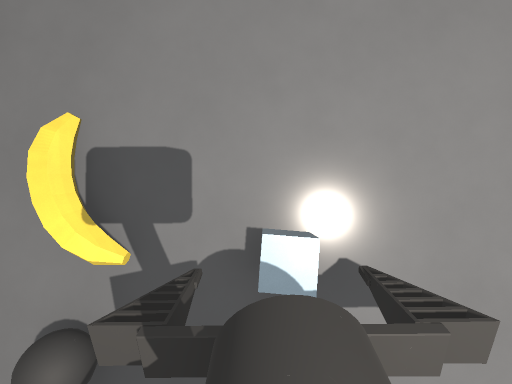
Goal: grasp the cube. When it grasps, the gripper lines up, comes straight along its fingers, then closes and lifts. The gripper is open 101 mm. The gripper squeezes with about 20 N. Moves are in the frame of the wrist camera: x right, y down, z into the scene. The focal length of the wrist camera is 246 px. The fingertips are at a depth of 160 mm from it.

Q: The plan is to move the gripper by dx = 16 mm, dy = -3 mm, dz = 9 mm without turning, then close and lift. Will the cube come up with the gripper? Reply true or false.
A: true
